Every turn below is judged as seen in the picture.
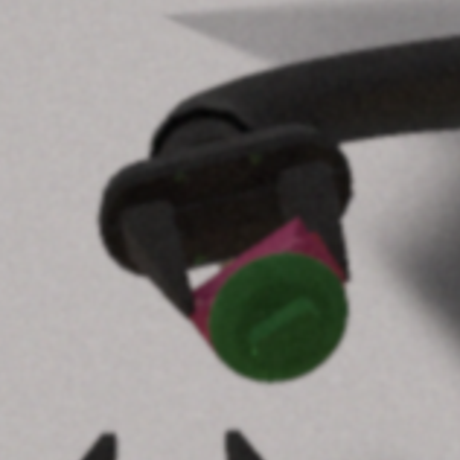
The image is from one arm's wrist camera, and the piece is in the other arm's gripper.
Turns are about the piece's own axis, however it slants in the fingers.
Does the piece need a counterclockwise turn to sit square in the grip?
No
